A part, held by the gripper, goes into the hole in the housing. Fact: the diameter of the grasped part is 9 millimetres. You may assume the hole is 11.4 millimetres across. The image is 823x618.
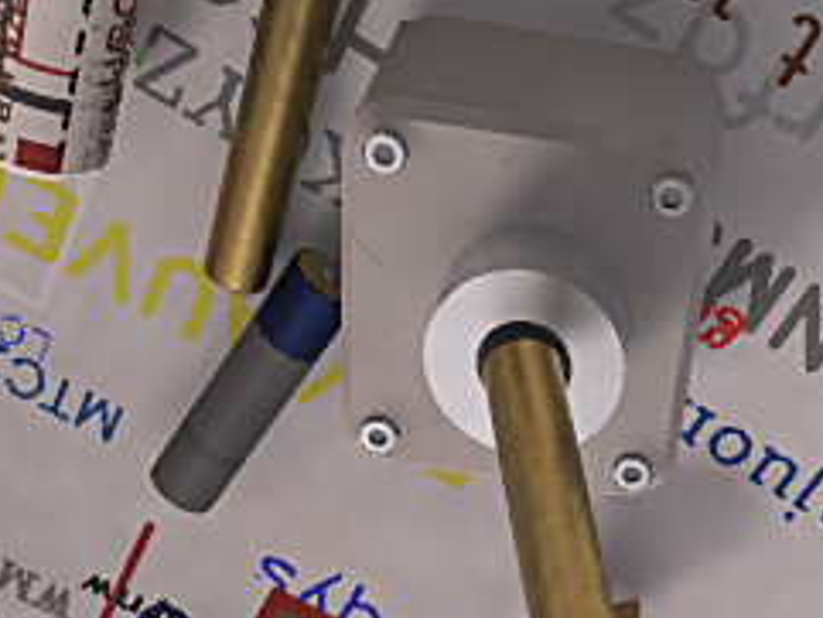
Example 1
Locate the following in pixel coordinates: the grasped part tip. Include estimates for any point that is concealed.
(520, 366)

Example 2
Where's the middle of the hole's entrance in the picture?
(523, 366)

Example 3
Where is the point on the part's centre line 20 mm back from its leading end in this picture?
(547, 498)

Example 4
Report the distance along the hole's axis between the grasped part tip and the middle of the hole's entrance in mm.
5.4 mm

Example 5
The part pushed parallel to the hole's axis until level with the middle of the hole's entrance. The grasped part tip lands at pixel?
(526, 343)

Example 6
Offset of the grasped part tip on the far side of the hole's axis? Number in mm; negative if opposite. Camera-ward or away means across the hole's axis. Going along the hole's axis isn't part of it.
-2.9

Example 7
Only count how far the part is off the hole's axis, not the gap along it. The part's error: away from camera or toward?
Toward the camera.

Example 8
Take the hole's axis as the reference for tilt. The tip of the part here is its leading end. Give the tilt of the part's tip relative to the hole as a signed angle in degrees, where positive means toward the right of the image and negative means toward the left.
-18°

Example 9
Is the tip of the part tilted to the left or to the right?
The tip is tilted to the left.

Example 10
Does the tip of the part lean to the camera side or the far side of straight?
It leans to the camera side, by 12°.

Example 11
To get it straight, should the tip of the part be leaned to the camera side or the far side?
Lean it 12° to the far side.

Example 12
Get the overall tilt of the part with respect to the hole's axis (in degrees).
22
